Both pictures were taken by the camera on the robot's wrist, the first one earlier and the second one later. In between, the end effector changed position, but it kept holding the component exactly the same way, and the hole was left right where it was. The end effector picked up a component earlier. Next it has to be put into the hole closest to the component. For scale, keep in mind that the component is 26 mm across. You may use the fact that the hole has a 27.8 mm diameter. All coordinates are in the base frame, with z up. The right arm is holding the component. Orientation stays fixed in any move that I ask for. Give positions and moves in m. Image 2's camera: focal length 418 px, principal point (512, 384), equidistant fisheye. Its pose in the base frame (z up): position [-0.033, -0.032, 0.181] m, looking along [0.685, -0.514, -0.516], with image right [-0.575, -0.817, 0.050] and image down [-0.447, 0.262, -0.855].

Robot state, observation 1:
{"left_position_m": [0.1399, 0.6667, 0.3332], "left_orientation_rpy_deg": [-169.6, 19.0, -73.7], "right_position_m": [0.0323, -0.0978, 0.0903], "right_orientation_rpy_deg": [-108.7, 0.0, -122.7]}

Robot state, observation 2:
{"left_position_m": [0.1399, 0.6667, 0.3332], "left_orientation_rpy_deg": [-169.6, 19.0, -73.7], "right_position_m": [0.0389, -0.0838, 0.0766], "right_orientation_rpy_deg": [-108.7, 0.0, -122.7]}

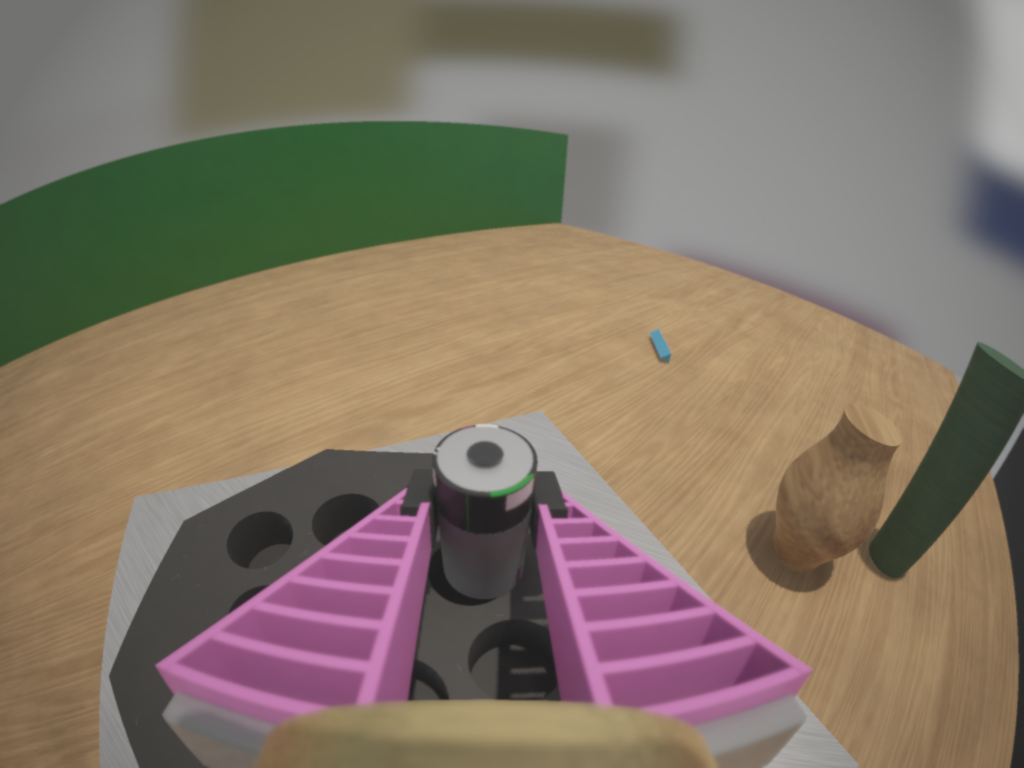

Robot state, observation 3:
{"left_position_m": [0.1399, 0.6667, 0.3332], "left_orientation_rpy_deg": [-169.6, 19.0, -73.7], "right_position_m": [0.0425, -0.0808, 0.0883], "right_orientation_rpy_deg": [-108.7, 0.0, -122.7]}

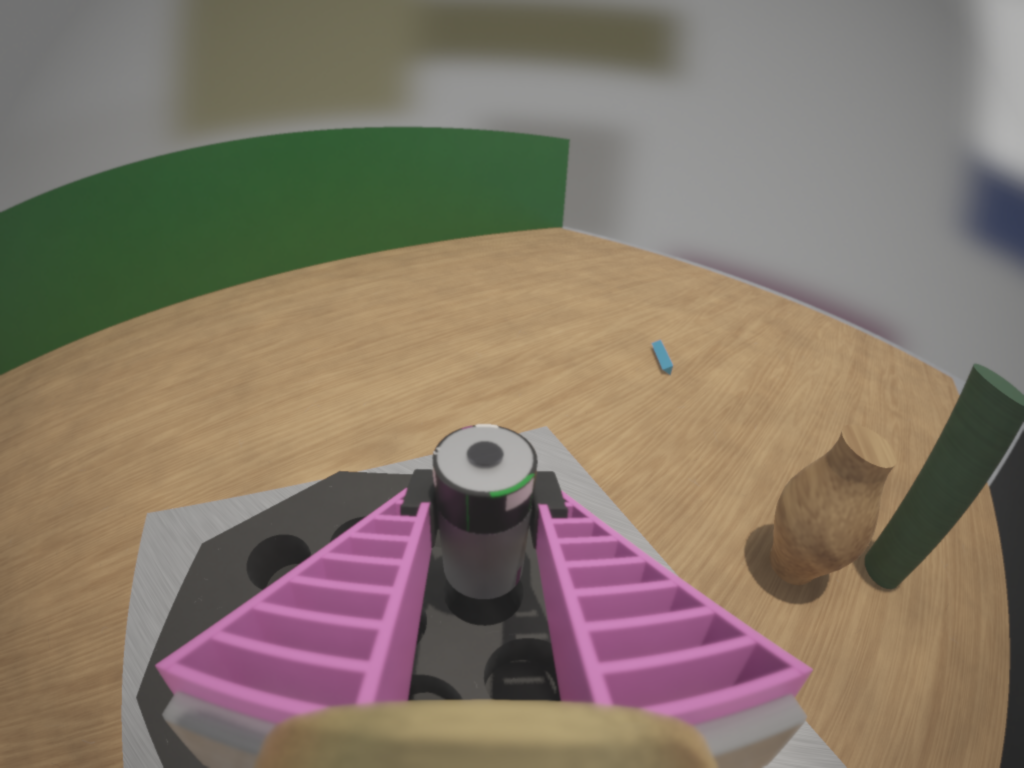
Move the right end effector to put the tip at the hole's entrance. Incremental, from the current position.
[-0.0024, 0.0014, -0.0122]
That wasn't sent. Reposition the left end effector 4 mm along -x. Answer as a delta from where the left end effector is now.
[-0.0040, 0.0000, 0.0000]
